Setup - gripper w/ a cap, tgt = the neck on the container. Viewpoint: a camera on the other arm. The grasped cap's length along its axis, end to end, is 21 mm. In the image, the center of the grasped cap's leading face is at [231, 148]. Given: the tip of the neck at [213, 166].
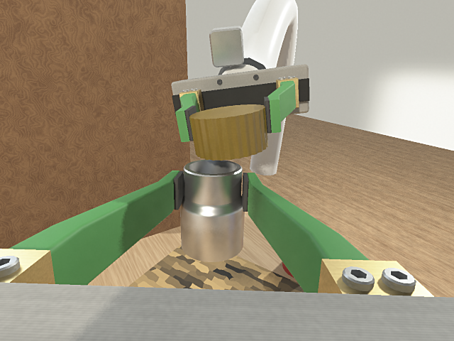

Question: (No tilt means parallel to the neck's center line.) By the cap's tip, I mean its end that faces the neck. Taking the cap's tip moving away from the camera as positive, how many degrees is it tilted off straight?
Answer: 3°

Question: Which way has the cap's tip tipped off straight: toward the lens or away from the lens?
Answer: Away from the lens, by 3°.

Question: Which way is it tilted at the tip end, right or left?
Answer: right

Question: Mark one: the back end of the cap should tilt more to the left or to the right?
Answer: right

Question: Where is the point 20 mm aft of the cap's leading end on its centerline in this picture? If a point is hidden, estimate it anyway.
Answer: [227, 112]

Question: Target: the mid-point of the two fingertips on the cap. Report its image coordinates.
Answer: [227, 121]

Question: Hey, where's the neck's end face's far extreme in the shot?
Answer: [214, 159]

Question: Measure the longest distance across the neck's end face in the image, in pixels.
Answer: 56 px

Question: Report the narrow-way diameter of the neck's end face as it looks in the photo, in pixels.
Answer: 16 px

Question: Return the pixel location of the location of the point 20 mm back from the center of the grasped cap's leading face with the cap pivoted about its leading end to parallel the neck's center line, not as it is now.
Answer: [232, 112]

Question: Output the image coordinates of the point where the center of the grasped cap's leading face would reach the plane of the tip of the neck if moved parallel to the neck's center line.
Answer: [231, 165]
